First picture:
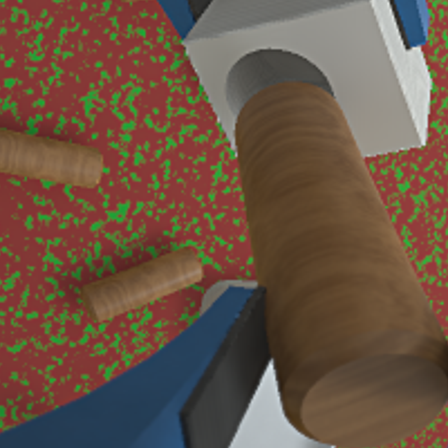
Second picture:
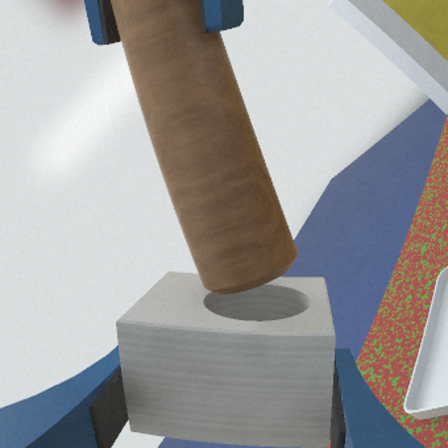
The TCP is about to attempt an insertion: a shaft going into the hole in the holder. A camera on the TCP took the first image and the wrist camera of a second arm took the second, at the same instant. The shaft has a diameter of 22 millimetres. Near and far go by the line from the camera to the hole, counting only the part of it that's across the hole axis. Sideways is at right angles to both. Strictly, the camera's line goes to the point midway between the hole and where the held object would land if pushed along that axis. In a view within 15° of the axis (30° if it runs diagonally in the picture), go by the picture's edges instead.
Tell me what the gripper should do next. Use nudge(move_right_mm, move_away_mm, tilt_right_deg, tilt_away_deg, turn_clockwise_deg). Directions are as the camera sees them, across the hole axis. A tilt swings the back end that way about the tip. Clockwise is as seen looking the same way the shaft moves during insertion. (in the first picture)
nudge(-4.0, -3.0, -16, 13, 0)
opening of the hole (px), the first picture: (279, 98)
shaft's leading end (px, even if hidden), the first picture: (289, 127)
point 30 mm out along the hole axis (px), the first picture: (240, 193)
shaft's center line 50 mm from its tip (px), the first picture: (339, 294)
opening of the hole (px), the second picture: (257, 300)
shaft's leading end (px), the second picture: (253, 277)
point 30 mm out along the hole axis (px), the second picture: (257, 157)
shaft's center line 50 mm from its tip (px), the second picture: (178, 62)
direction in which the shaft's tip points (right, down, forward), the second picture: [0.34, 0.94, -0.03]
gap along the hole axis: 0.0037 m
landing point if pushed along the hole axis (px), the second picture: (254, 292)
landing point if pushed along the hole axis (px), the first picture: (293, 117)
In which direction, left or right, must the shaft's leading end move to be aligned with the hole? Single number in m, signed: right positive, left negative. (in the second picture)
+0.0006
